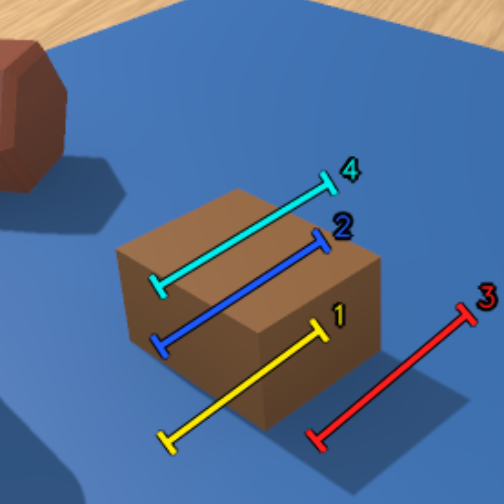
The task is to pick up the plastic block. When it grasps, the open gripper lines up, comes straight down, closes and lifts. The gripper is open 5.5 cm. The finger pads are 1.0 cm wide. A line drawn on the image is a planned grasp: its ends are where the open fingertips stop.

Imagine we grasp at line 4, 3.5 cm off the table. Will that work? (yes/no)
no
